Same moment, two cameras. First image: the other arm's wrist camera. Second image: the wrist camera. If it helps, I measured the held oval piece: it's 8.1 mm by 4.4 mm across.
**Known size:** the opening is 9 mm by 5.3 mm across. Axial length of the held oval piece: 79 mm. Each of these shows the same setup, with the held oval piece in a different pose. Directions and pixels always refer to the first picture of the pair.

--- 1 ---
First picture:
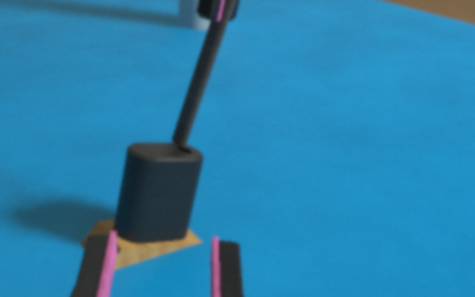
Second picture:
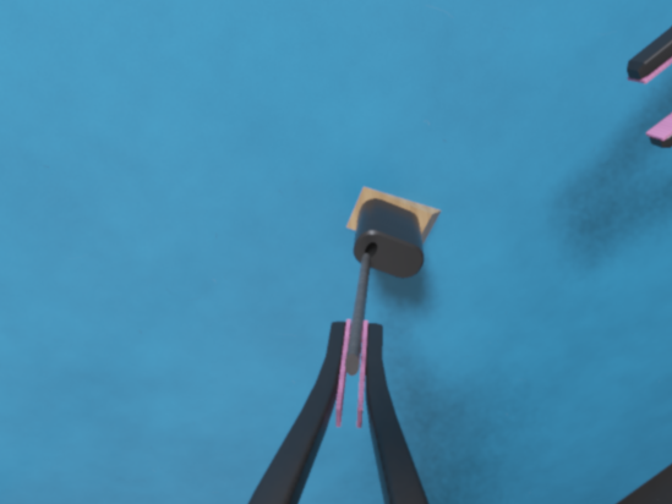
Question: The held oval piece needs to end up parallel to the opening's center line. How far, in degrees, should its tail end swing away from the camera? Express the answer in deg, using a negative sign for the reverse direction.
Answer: +4

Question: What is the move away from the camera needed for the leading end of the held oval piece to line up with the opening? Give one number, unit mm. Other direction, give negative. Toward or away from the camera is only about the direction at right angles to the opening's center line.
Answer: -4.9

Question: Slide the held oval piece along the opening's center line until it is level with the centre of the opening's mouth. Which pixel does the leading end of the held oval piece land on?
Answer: [178, 144]

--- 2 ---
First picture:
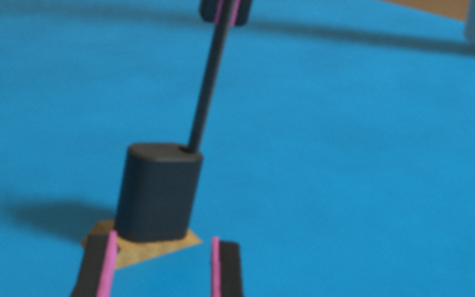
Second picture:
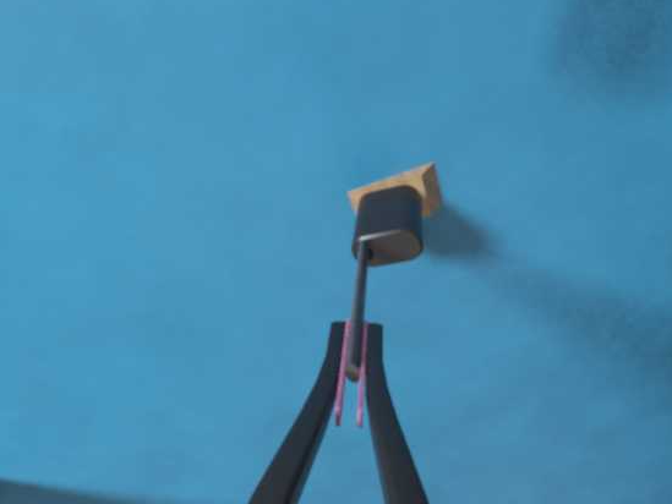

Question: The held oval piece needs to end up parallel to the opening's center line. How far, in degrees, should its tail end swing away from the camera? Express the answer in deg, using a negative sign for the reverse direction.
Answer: +11

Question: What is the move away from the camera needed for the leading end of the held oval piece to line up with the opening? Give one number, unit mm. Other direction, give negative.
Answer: +5.1

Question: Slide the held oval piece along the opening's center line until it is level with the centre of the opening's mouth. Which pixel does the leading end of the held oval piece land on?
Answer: [191, 155]

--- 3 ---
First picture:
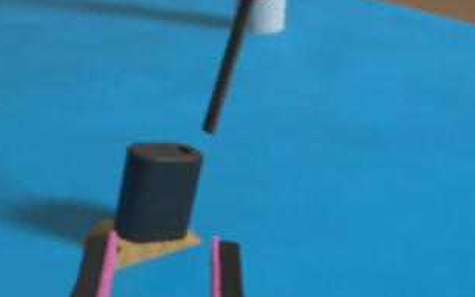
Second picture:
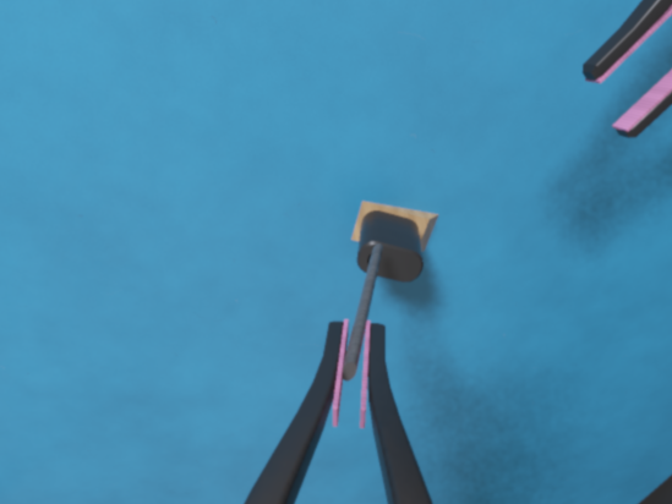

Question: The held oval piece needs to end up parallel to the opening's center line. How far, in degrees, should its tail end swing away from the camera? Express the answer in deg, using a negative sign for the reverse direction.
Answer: -3

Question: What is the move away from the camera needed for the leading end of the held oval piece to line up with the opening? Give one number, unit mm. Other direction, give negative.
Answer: +9.6

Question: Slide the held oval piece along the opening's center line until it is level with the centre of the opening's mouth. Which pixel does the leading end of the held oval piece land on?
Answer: [201, 160]

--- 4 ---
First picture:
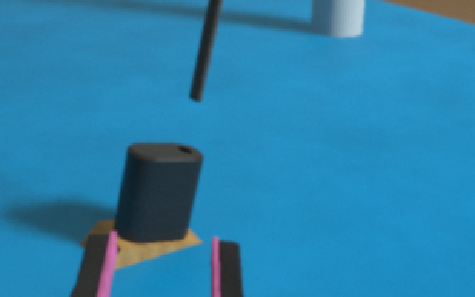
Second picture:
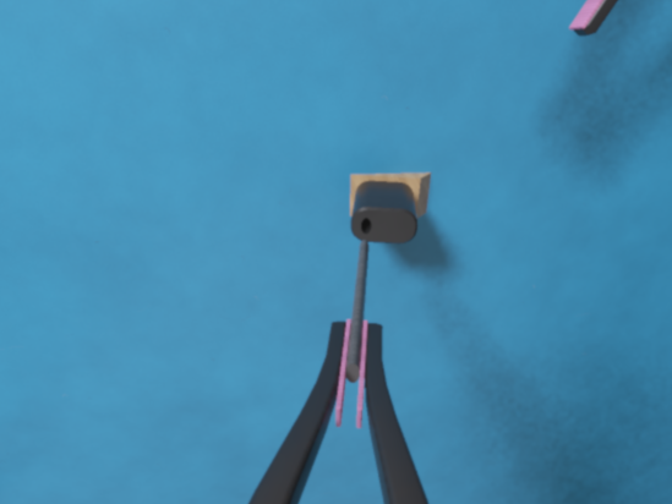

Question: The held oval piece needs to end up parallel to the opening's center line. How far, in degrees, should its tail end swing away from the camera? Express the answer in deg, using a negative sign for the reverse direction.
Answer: 0

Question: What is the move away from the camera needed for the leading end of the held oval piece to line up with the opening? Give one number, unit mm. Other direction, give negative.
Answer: 0.0

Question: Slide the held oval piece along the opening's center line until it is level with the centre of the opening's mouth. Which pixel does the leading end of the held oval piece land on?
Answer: [184, 149]

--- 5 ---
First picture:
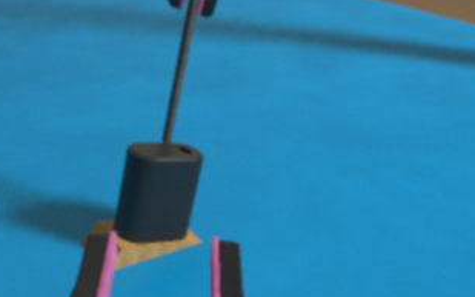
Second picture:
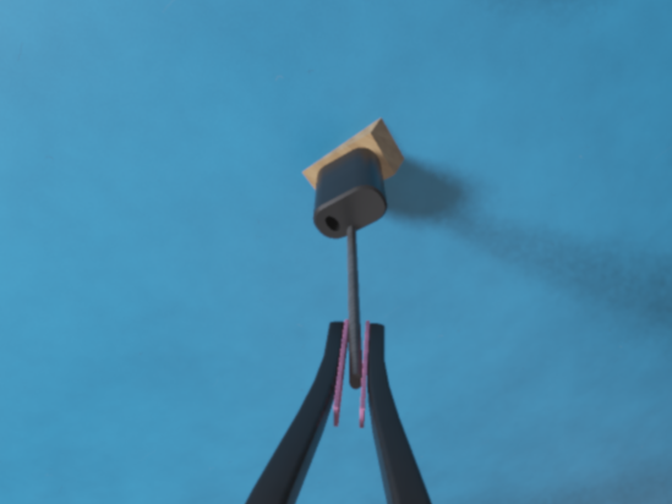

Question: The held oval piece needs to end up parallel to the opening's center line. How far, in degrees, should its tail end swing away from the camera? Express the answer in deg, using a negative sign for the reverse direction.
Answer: 0

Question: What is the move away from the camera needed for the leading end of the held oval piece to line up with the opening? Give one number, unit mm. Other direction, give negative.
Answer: -3.7

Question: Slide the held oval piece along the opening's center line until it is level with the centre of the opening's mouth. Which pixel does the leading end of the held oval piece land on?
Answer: [165, 143]

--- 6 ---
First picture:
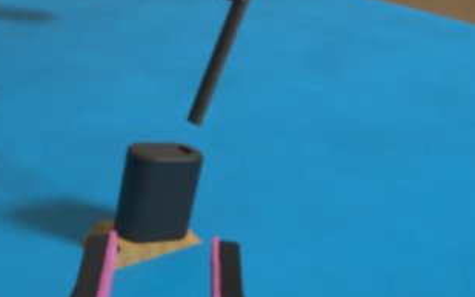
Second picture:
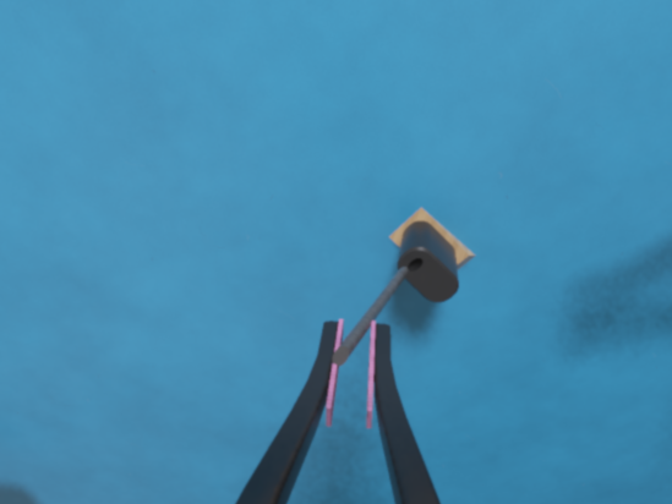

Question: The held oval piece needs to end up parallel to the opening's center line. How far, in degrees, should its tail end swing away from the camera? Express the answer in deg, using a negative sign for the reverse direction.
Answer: -8

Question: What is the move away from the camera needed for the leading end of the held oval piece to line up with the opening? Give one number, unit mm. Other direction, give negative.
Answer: -5.5

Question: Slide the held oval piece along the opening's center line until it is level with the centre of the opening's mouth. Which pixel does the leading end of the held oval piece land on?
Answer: [188, 146]
